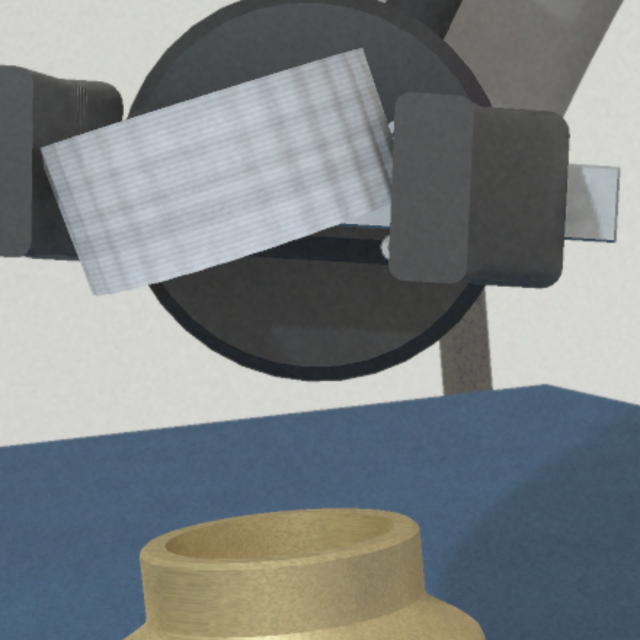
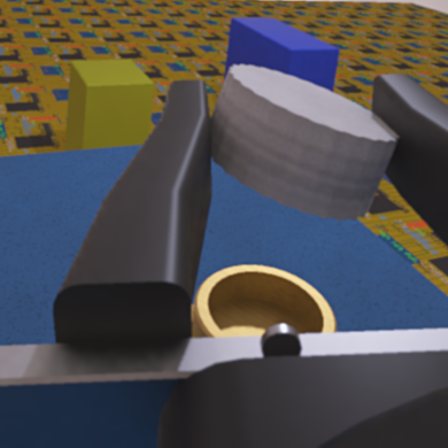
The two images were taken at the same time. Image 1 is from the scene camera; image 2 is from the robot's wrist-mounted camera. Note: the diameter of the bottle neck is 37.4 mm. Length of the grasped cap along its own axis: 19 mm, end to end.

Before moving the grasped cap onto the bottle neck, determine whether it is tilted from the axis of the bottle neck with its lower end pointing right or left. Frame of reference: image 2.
Left
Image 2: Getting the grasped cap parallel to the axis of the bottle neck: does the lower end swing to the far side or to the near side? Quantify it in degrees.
Far side, 6.9°
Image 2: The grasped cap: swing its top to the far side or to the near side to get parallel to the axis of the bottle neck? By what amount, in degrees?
Near side, 6.9°
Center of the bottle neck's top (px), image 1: (280, 534)
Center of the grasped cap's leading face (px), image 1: (253, 241)
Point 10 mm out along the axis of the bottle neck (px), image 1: (273, 461)
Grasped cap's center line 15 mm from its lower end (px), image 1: (213, 131)
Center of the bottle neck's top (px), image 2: (265, 308)
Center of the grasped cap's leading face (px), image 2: (284, 170)
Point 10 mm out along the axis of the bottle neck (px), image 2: (270, 275)
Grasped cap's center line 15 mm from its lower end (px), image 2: (305, 115)
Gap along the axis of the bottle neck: 39 mm
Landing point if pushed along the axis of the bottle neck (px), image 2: (264, 308)
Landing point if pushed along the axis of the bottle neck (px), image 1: (282, 534)
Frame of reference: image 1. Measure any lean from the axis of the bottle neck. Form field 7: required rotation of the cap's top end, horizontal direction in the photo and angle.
Right, 14.2°
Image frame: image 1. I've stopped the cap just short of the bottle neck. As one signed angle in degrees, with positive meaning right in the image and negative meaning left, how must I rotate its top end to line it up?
14.2°
